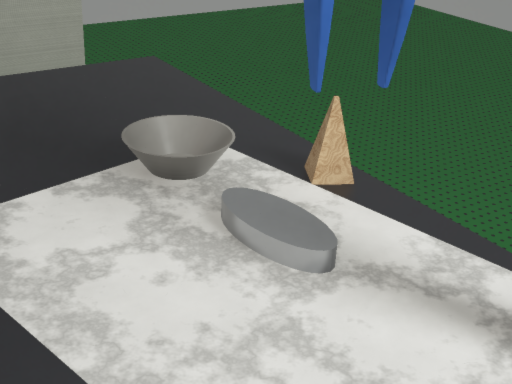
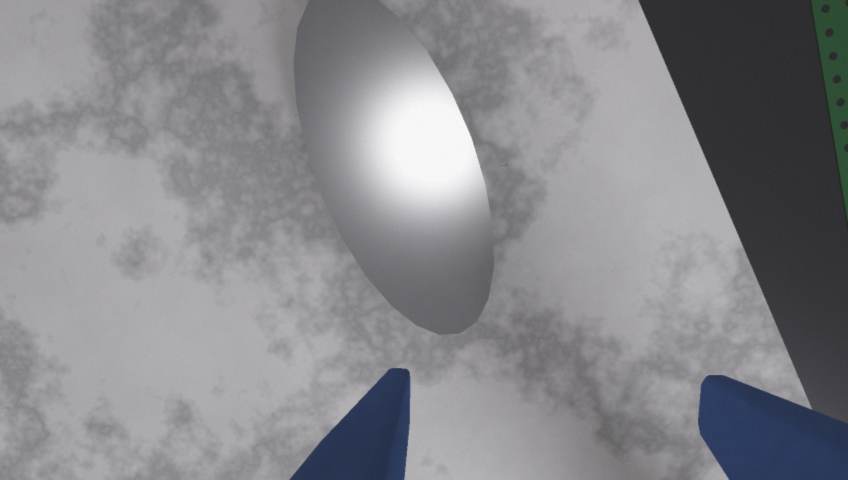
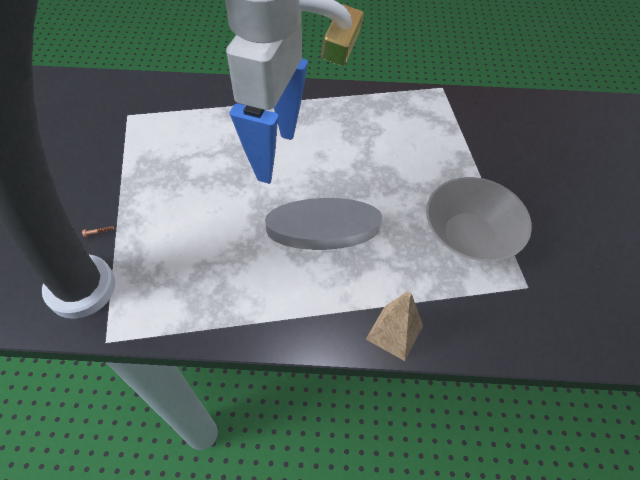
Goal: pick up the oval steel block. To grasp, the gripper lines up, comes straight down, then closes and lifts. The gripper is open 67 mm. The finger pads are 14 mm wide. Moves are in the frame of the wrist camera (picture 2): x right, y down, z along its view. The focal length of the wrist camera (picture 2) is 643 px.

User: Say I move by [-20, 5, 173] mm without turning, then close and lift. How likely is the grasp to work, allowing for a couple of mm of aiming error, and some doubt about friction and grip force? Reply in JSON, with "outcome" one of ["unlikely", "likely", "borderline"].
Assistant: {"outcome": "unlikely"}

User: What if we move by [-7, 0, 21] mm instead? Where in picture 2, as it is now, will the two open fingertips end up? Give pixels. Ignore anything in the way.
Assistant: [387, 377] and [639, 383]

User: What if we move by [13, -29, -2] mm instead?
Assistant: [465, 272] and [758, 277]

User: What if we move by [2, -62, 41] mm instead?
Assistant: [421, 157] and [647, 159]

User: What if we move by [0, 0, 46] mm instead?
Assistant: [413, 360] and [633, 364]

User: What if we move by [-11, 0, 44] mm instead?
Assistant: [377, 361] and [599, 366]

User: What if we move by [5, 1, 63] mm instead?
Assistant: [429, 355] and [633, 359]

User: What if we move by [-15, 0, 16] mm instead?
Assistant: [352, 382] and [613, 388]

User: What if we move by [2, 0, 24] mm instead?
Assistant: [420, 375] and [670, 380]
